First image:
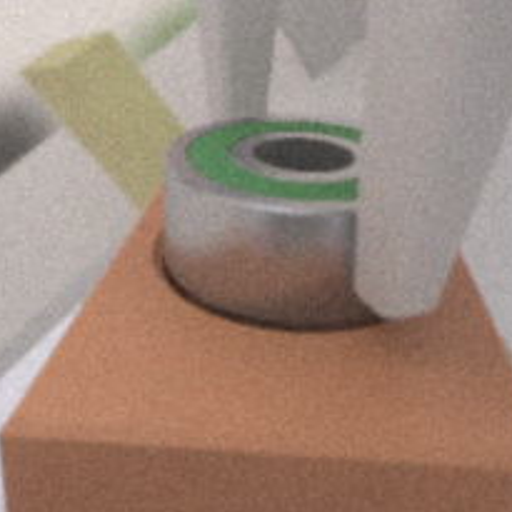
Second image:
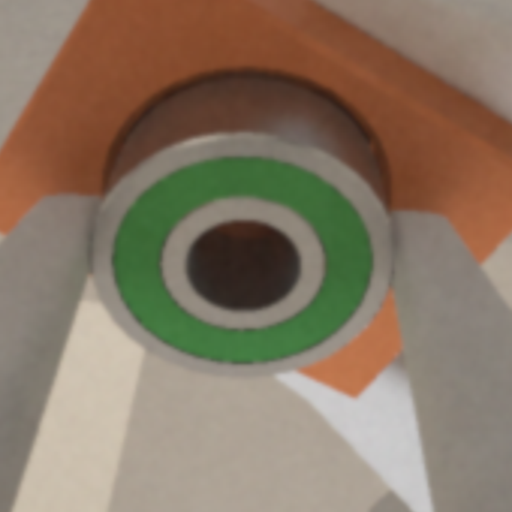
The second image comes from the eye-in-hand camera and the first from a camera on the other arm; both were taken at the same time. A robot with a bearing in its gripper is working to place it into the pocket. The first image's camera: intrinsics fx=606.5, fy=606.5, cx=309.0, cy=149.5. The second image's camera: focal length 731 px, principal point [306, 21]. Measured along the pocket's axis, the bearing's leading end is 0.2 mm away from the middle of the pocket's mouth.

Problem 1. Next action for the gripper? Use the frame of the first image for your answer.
It's lined up and straight, so slide it straight in.
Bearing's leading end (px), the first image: [297, 246]
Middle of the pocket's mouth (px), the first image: [297, 247]
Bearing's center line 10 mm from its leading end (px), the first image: [303, 164]
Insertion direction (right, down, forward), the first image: [-0.07, 0.94, 0.32]
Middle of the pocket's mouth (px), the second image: [248, 196]
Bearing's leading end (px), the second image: [248, 197]
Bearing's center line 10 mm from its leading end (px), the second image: [244, 258]
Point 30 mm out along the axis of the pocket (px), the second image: [232, 440]
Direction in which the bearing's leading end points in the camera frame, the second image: [-0.03, -0.38, 0.92]
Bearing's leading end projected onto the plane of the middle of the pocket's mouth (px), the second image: [248, 196]
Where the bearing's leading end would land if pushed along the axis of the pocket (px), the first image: [297, 247]
